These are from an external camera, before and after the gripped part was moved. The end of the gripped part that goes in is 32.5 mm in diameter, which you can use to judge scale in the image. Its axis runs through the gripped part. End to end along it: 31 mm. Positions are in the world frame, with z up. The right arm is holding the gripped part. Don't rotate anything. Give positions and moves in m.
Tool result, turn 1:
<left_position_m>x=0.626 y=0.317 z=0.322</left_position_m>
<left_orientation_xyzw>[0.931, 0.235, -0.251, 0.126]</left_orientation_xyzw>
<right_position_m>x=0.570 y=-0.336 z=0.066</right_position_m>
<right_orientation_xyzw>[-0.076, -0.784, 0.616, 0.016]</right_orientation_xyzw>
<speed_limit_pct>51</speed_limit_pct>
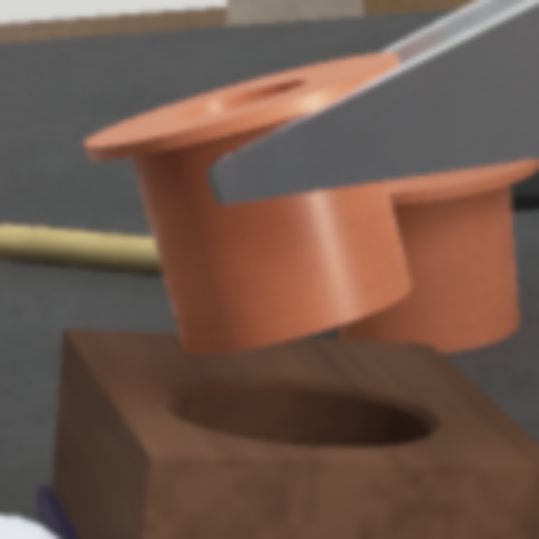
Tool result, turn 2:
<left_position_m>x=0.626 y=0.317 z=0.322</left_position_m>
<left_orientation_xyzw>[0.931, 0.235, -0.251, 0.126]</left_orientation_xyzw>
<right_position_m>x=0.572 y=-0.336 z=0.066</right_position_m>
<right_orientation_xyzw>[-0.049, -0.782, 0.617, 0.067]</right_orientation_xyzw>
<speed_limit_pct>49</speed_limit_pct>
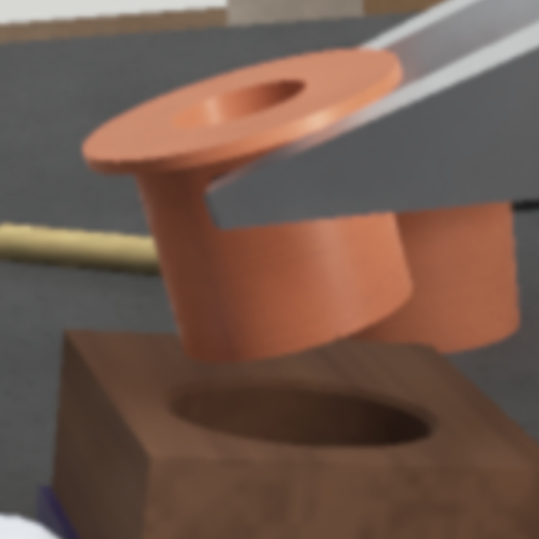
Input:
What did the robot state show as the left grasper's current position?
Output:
x=0.626 y=0.317 z=0.322

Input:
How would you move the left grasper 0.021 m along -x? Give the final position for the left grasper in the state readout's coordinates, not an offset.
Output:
x=0.605 y=0.317 z=0.322

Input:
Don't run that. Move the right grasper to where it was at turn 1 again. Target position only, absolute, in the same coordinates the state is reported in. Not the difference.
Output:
x=0.570 y=-0.336 z=0.066
